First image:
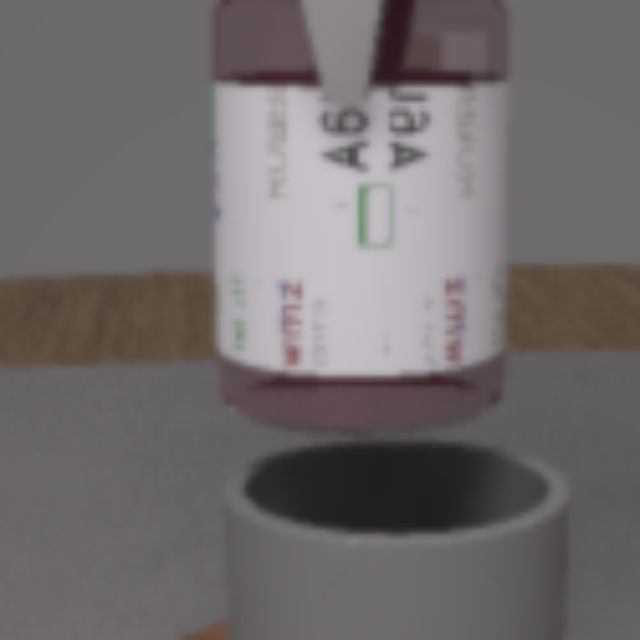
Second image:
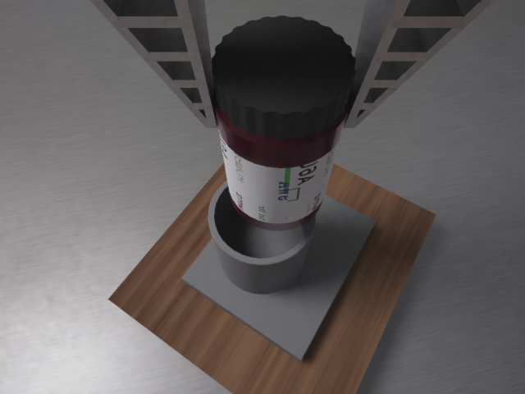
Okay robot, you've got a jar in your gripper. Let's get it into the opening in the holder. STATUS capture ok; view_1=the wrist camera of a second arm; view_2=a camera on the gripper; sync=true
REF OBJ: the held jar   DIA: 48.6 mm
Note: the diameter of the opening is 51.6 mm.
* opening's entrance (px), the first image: (396,485)
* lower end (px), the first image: (361,400)
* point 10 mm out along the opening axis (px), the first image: (396,428)
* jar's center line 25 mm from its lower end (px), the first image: (360,257)
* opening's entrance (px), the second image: (261,212)
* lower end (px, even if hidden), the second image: (276,189)
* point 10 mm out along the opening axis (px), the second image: (261,203)
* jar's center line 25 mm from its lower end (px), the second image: (278,161)
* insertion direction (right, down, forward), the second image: [0.00, 0.50, 0.87]
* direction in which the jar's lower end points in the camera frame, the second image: [0.01, 0.50, 0.87]
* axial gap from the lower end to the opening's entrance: 12.8 mm
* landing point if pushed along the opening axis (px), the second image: (275,201)
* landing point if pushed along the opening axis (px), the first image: (361,470)

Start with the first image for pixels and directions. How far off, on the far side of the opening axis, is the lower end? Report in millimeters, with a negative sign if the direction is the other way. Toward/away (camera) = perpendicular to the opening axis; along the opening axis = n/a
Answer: 8.4

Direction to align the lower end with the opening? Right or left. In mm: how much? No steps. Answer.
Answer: 6.0 mm right

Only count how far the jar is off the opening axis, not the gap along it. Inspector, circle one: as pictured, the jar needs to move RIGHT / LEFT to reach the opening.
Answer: Right

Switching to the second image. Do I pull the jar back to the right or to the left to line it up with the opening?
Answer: left

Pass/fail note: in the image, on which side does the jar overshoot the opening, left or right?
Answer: Right
